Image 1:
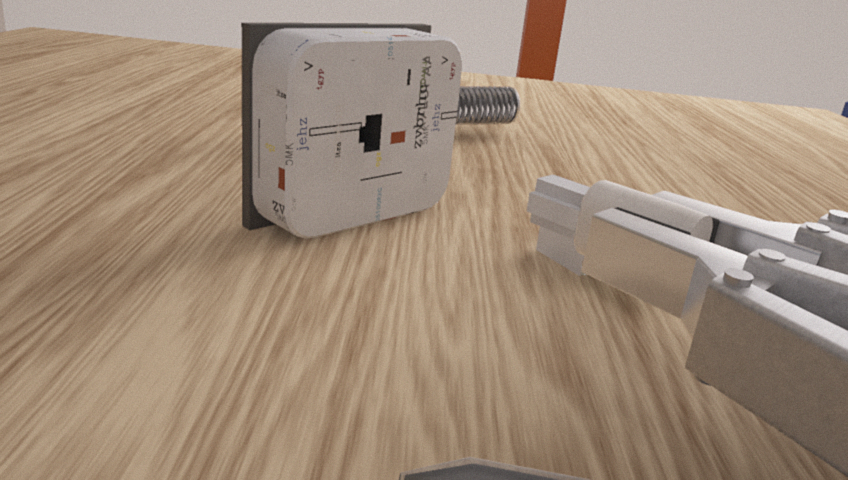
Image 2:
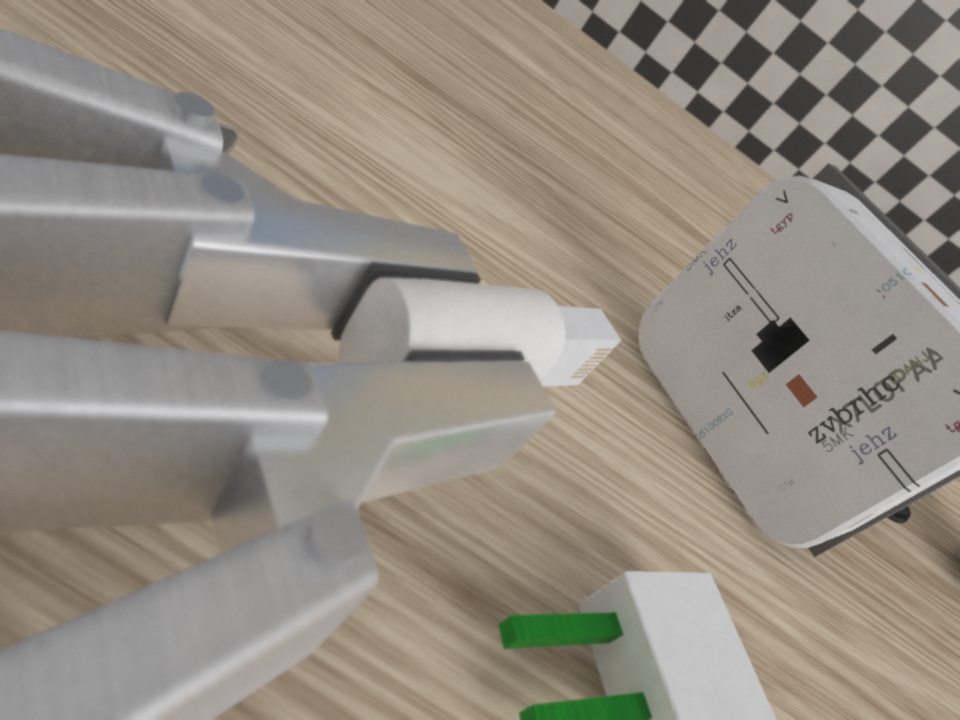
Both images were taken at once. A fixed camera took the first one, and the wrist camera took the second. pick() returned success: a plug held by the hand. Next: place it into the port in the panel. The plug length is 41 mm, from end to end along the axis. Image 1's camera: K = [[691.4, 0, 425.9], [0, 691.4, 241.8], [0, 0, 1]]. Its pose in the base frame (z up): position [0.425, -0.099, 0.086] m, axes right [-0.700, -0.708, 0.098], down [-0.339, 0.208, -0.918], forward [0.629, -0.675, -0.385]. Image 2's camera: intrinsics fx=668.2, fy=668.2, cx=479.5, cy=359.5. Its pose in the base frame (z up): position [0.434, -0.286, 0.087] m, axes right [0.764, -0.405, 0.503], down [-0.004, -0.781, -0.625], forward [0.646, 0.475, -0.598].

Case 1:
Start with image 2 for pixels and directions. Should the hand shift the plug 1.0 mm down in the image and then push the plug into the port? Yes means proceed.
No. That move goes the wrong way. Shift the plug 1.0 mm up in the image. Then slide it straight in.
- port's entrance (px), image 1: (372, 133)
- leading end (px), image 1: (540, 198)
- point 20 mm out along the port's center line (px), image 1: (417, 149)
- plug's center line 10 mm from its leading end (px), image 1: (573, 210)
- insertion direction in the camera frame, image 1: [-0.70, -0.34, 0.63]
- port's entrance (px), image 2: (779, 345)
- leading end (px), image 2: (590, 347)
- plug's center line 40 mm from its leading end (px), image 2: (381, 344)
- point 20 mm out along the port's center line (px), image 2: (733, 344)
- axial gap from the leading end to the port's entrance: 64.7 mm
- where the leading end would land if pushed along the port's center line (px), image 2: (777, 350)
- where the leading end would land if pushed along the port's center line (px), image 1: (373, 136)
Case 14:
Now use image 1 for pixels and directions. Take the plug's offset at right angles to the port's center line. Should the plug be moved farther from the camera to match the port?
No
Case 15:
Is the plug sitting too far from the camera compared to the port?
Yes
